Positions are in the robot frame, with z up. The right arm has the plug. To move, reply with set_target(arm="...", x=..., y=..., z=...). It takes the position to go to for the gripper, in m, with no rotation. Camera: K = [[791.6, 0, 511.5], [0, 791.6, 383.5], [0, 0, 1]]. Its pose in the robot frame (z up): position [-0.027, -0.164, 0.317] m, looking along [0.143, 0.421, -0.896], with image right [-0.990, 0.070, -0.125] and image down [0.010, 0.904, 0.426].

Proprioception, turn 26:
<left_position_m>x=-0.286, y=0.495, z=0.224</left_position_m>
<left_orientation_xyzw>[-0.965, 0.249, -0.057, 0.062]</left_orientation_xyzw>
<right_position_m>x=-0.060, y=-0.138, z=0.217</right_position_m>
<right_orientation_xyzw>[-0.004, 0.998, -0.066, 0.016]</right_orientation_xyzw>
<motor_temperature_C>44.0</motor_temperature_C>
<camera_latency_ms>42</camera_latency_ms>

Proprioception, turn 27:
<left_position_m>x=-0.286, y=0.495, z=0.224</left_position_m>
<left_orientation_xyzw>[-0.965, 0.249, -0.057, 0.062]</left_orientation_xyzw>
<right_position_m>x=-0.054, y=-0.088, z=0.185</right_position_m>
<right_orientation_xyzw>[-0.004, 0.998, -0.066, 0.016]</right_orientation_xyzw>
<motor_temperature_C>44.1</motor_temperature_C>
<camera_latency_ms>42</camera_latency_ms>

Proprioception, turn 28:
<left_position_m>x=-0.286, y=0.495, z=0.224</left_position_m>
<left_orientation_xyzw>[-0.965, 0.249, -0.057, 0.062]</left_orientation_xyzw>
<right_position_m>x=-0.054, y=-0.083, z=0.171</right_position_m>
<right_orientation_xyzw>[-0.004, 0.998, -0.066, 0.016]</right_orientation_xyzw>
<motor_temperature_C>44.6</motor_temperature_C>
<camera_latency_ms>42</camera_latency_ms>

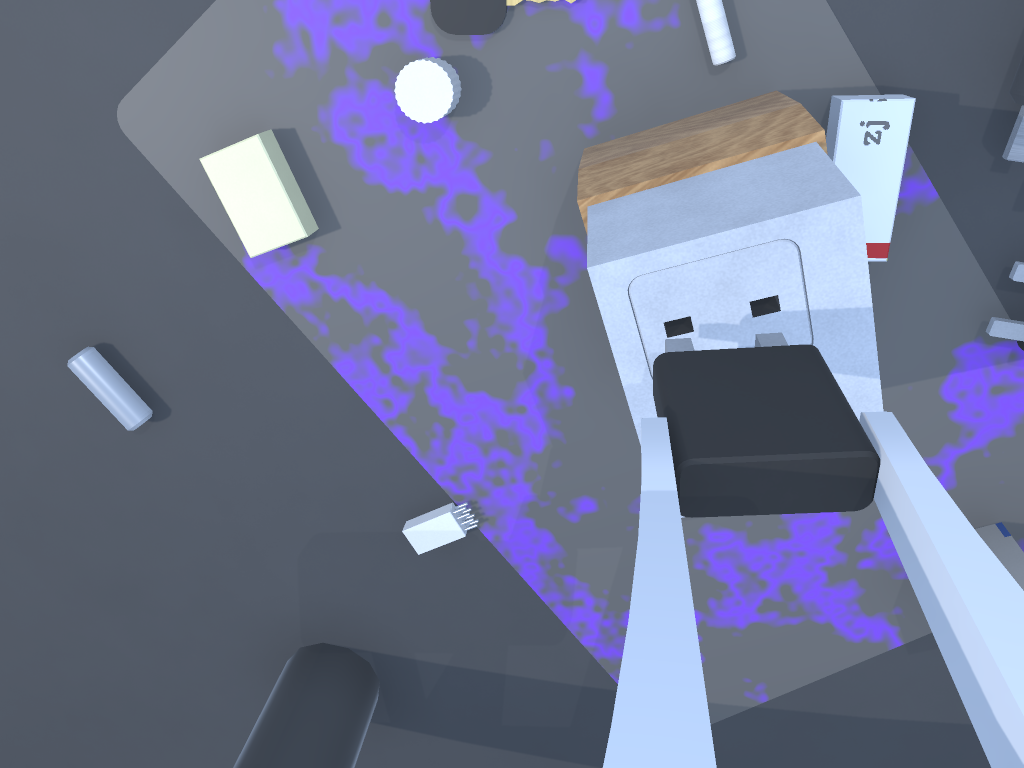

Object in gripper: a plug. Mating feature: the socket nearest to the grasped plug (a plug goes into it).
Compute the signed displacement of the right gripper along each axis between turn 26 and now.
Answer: x=0.006, y=0.055, z=-0.046
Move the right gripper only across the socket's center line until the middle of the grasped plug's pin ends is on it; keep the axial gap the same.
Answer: set_target(arm="right", x=-0.055, y=-0.085, z=0.171)
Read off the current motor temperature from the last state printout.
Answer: 44.6 C
